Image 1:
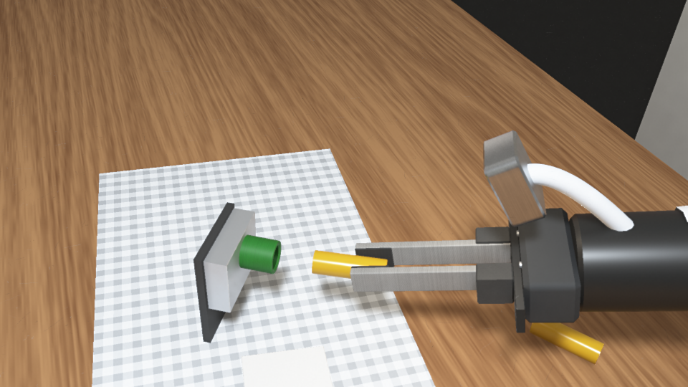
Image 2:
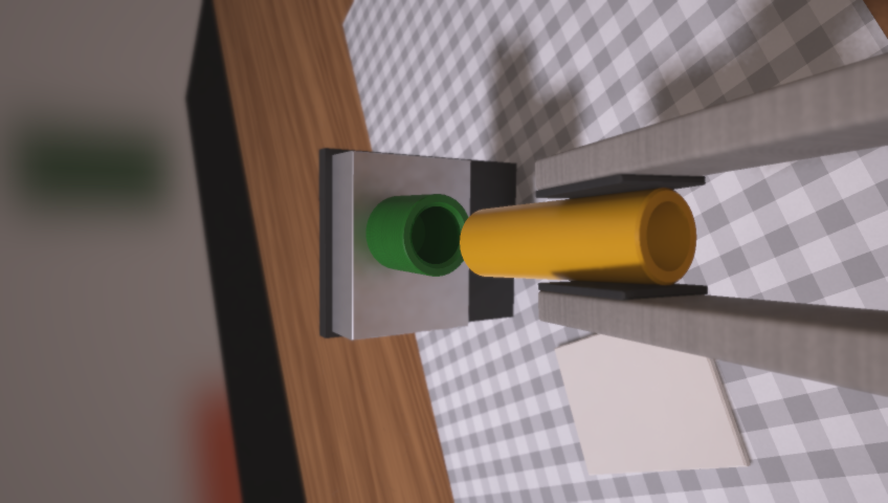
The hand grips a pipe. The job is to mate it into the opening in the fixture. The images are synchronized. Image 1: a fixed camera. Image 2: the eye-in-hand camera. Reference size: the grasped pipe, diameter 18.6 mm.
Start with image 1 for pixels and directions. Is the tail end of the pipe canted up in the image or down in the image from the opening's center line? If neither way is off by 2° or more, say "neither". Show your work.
Tip at (313, 261)
20 mm back along its center line: (339, 265)
If it were straight, that would be at (338, 266)
The difference has a component of 1.4 px up in the image
At about 1.3 px/mm, that's 1.4 / 1.3 = 1.1 mm
Its tail end leans asin(1.1 / 20) = 3° that way, so its tip points down in the image
Final answer: up
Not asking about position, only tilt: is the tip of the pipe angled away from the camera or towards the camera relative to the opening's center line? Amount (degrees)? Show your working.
If it were straight, the pipe would be seen about 80° from end-on
It's seen about 83° from end-on
Its tail end leans 83 - 80 = 3° away from the camera, so its tip points towards the camera
Final answer: towards, 3°
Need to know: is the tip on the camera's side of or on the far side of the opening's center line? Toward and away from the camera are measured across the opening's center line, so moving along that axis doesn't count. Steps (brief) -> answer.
Image 1: tip at (313, 261), opening at (276, 257)
Image 2: tip at (487, 242), opening at (438, 235)
Let g be the gap along the axis, d the offset away from image 1's camera, and s the offset downward in image 1
s ≈ -2.0 mm
In image 1 it looks 29.0 mm out along the axis: 0.97 g + 0.22 d = 29.0
In image 2 it looks 1.1 mm across the axis (down is positive): -0.76 d + 0.65 s = 1.1
Solving: g = 30.6 mm, d = -3.2 mm
Final answer: camera's side
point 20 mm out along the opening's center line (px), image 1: (301, 262)
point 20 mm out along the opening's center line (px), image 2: (475, 237)
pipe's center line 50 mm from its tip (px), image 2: (640, 237)
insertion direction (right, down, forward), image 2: [-0.55, -0.06, 0.83]
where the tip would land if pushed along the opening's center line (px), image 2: (429, 238)
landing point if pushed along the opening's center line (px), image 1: (276, 254)
